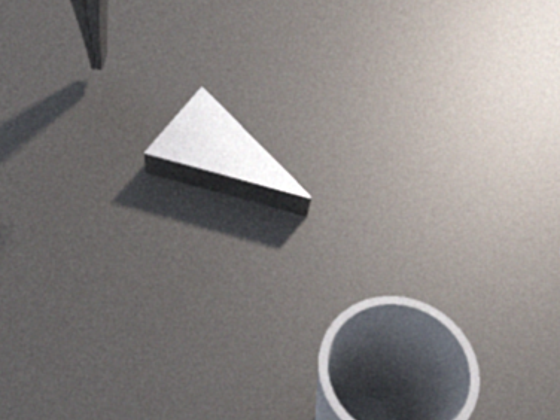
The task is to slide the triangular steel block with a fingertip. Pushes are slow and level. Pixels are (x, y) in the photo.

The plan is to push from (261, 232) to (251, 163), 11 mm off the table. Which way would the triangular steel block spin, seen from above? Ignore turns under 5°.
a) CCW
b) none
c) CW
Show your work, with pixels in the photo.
In the photo, it goes mostly up.
The center of mass is at (217, 154).
The push's line passes right of the center of mass.
Pushing up, right of the center of mass, turns it counterclockwise.
Answer: a
